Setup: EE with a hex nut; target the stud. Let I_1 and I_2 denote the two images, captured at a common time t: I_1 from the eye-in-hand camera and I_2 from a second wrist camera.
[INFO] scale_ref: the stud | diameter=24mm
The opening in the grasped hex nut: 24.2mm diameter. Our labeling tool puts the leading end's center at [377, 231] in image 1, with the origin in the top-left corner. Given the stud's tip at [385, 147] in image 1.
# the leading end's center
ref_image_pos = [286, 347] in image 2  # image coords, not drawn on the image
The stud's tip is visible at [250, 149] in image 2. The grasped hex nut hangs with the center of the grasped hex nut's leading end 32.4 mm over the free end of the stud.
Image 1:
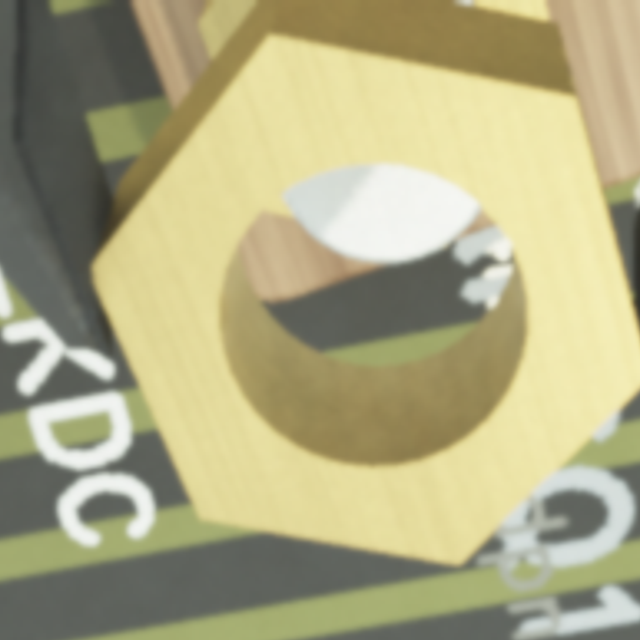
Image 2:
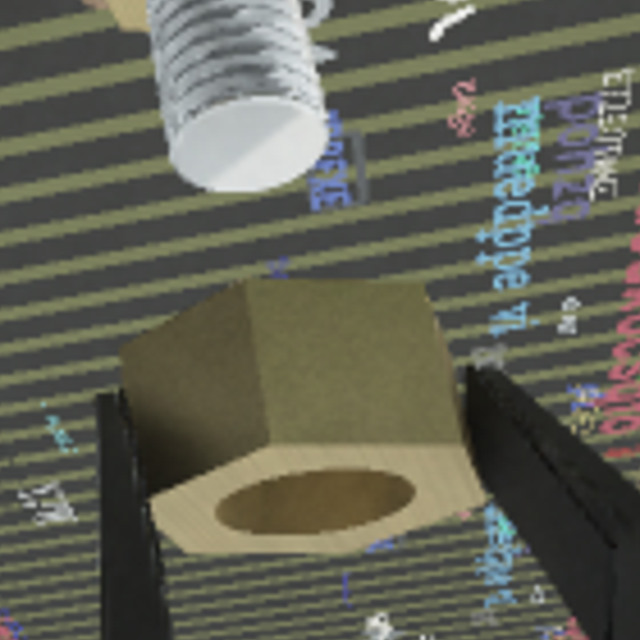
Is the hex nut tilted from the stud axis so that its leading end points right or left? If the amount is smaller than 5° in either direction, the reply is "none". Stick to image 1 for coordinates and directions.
none
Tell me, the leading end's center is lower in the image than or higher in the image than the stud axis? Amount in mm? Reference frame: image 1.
0.8 mm higher
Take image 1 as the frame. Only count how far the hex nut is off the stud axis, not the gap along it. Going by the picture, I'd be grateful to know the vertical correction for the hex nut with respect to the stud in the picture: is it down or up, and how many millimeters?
Down, 0.8 mm
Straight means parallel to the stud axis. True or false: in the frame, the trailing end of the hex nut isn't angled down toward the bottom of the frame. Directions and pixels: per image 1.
False
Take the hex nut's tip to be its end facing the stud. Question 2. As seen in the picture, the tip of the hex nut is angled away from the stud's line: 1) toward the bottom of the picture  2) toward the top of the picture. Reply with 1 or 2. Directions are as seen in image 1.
2
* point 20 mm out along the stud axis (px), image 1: [385, 201]
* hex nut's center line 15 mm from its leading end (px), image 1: [374, 297]
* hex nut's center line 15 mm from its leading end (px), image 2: [306, 460]
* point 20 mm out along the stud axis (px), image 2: [274, 267]
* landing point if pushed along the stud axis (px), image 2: [246, 146]
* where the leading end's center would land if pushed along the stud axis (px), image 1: [379, 139]
